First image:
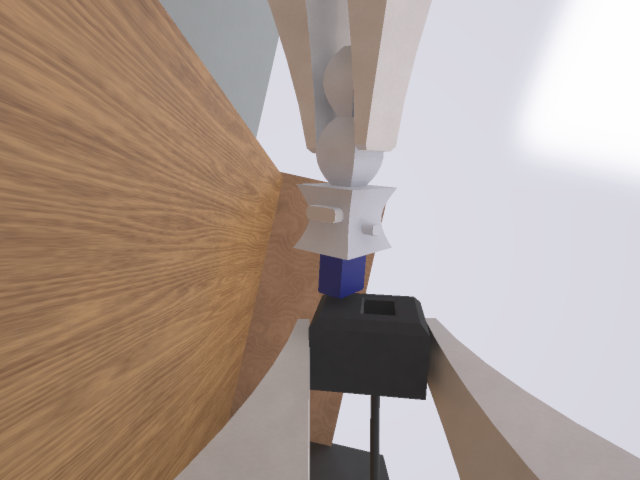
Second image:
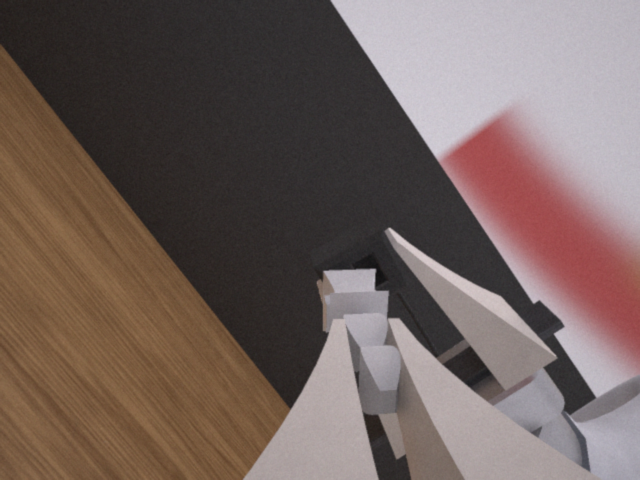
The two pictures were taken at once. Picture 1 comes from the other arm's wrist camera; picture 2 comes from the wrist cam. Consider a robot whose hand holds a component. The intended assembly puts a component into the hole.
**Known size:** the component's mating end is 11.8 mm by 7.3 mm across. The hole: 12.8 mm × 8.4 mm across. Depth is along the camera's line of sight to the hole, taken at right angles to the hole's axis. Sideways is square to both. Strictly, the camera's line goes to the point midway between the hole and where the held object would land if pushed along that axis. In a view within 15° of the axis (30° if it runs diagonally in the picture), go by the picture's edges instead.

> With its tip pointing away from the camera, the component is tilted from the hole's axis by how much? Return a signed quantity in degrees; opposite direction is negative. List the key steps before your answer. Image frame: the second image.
If it were straight, the component would be seen about 26° from end-on
It's seen about 26° from end-on
Its back end leans 26 - 26 = 0°
Answer: 0
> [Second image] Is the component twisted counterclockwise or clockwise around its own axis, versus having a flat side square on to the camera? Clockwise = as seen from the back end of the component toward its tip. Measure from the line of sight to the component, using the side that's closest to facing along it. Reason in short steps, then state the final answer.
Across its tip, its midline runs from (333, 285) to (352, 284)
Square to the camera, that would run from (333, 288) to (351, 281)
So it's rolled about 20° clockwise
Answer: clockwise
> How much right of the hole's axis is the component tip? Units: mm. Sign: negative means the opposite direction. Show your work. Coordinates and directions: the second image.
Tip at (342, 285), hole at (370, 273)
Gap along the axis ≈ 2.7 mm
Pushed straight in, it lands at (341, 282)
Its miss has a component of 29.6 px left
Scale that way ≈ 2.71 px/mm
Offset = 29.6 / 2.71 = 10.9 mm
Answer: -10.9
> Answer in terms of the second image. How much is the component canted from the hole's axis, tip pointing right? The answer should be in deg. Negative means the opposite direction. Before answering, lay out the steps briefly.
Tip at (342, 285)
50 mm back along its center line: (373, 366)
If it were straight, that would be at (367, 369)
The difference has a component of 6.8 px right
At about 3.91 px/mm, that's 6.8 / 3.91 = 1.7 mm
Its back end leans asin(1.7 / 50) = 2° that way, so its tip points left
Answer: -2
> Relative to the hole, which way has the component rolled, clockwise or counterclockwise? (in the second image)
clockwise
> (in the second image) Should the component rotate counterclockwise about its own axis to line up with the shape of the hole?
yes
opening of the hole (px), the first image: (379, 305)
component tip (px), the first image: (341, 291)
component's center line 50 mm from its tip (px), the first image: (353, 104)
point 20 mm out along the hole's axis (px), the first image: (382, 232)
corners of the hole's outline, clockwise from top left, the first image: (364, 297), (394, 299), (396, 314), (363, 312)
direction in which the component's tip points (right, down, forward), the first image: [-0.05, 0.98, 0.19]
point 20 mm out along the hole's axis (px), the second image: (381, 298)
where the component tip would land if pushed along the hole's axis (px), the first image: (340, 300)
